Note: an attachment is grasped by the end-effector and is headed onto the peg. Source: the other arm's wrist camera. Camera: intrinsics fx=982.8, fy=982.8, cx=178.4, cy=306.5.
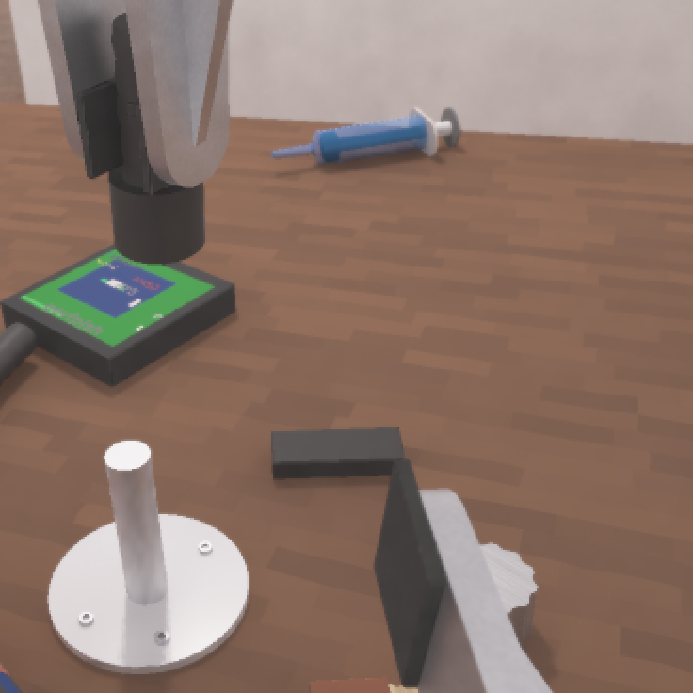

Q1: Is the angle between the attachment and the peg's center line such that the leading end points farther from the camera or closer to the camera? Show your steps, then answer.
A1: Leading end at (159, 241)
10 mm back along its center line: (157, 199)
If it were straight, that would be at (155, 198)
The difference has a component of 1.1 px closer to the camera
At about 2.02 px/mm, that's 1.1 / 2.02 = 0.5 mm
Its back end leans asin(0.5 / 10) = 3° that way, so its leading end points farther from the camera
Final answer: Farther
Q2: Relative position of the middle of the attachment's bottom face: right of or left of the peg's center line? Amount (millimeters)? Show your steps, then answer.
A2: Leading end at (159, 241), peg at (127, 455)
Gap along the axis ≈ 59.8 mm
Pushed straight on, it lands at (184, 461)
Its miss has a component of 55.4 px right
Scale that way ≈ 4.1 px/mm
Offset = 55.4 / 4.1 = 13.5 mm
Final answer: Right, 13.5 mm
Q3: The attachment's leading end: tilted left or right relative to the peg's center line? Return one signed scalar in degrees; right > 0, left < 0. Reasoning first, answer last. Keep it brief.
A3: Leading end at (159, 241)
10 mm back along its center line: (157, 199)
If it were straight, that would be at (155, 198)
The difference has a component of 2.0 px right
At about 4.86 px/mm, that's 2.0 / 4.86 = 0.4 mm
Its back end leans asin(0.4 / 10) = 2° that way, so its leading end points left
Final answer: -2
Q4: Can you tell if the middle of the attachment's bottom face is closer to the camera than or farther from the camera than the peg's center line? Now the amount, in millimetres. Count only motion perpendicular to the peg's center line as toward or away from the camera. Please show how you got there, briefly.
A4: Leading end at (159, 241), peg at (127, 455)
Gap along the axis ≈ 59.8 mm
Pushed straight on, it lands at (184, 461)
Its miss has a component of 13.6 px closer to the camera
Scale that way ≈ 2.62 px/mm
Offset = 13.6 / 2.62 = 5.2 mm
Final answer: Closer, 5.2 mm
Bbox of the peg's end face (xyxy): [104, 440, 150, 470]
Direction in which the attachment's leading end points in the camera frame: [0.04, 0.83, 0.55]
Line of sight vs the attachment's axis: 60°
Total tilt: 4°
